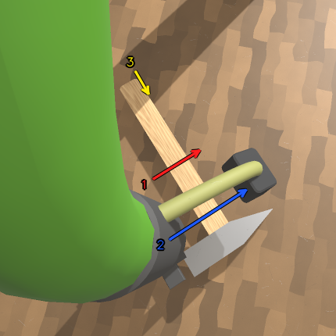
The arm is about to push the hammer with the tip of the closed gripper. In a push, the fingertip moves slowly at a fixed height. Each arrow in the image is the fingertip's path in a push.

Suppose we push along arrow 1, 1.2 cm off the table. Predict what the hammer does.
It slides, and turns clockwise by about 30° (seen from above).
